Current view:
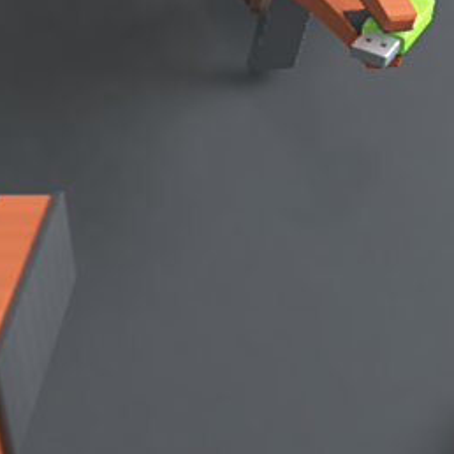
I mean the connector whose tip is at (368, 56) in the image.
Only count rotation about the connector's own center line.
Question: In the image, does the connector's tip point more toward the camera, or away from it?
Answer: toward
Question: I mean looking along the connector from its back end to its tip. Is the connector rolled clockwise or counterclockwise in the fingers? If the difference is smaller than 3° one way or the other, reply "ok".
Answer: clockwise
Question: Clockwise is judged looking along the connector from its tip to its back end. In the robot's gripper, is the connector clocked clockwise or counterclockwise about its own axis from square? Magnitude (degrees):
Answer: counterclockwise, 10°
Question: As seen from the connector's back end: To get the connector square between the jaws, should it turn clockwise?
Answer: no
